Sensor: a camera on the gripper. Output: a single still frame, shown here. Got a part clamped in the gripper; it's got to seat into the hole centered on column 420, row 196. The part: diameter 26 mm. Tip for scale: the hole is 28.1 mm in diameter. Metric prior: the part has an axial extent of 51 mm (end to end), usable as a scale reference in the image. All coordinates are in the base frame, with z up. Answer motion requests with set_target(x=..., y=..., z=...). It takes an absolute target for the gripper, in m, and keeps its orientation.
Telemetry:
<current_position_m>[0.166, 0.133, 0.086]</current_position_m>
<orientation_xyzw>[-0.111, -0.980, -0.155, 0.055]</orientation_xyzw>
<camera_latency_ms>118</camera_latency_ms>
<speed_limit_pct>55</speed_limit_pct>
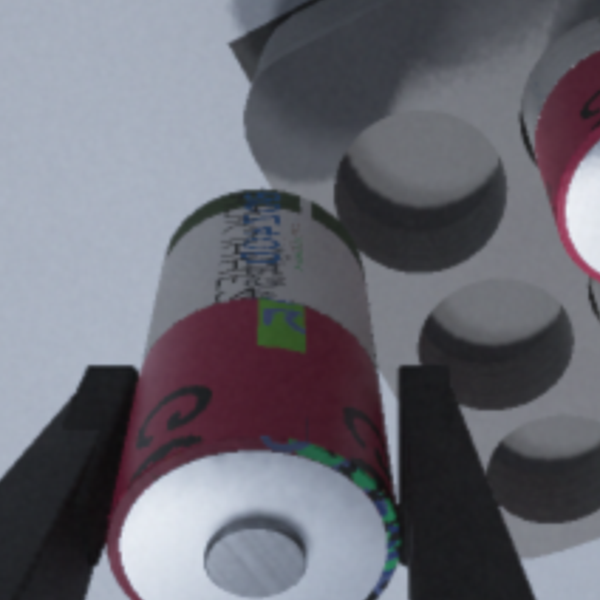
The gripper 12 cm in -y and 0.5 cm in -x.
set_target(x=0.161, y=0.013, z=0.086)
